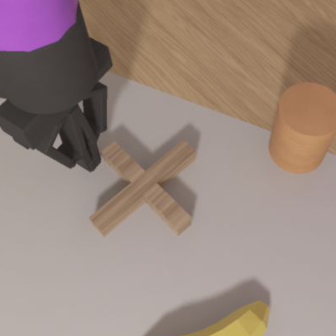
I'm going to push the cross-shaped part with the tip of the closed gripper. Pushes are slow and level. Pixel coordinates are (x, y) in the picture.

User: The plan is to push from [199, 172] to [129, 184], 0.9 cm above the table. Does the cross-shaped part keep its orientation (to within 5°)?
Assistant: No.
